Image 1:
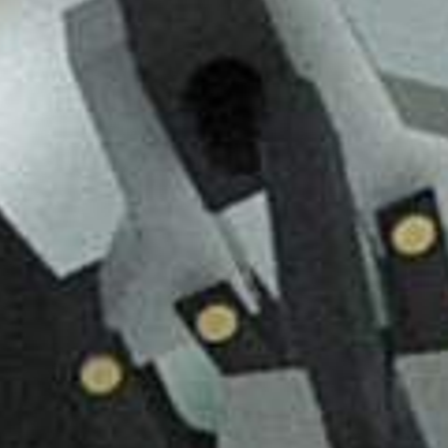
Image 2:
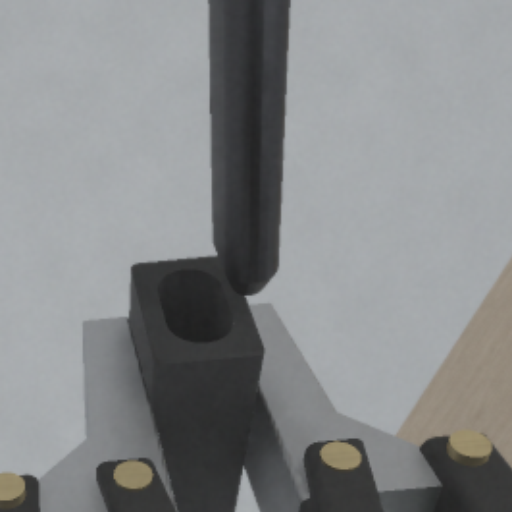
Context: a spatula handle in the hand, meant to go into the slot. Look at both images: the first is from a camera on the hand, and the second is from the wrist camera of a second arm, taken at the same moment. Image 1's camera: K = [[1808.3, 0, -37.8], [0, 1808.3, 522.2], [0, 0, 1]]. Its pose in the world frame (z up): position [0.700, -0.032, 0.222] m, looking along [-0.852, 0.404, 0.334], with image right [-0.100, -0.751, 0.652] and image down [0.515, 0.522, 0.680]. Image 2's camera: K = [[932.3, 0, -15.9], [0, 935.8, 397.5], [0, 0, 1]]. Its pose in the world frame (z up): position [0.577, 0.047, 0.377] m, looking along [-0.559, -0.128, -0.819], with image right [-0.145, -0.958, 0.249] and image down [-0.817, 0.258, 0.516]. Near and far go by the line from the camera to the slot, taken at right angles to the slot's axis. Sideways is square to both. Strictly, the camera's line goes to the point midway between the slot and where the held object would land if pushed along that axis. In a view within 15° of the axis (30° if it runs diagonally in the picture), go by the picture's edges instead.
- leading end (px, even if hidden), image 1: (295, 108)
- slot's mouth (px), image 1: (234, 118)
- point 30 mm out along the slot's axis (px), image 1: (286, 275)
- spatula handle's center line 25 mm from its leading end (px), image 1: (317, 241)
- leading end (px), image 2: (244, 277)
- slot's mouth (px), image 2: (194, 304)
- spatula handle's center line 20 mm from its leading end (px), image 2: (246, 140)
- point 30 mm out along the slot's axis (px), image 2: (215, 98)
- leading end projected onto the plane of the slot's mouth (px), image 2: (241, 299)
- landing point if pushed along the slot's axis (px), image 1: (288, 91)
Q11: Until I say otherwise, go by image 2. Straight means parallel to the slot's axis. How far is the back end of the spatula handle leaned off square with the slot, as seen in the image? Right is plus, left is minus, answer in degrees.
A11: -6.0°
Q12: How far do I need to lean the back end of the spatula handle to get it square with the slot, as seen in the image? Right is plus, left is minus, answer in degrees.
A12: 6.0°
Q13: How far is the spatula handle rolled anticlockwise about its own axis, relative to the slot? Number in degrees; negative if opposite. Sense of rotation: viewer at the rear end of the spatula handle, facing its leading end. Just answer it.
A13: +0.5
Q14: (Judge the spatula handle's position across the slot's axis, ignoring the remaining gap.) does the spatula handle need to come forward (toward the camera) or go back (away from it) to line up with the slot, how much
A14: forward, 2 mm
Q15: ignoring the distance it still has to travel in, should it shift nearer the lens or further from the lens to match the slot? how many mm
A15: nearer the lens, 2 mm
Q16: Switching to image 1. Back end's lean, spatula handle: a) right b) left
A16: b
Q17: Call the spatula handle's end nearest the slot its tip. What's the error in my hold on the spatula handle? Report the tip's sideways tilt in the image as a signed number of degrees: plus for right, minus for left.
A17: 5.8°
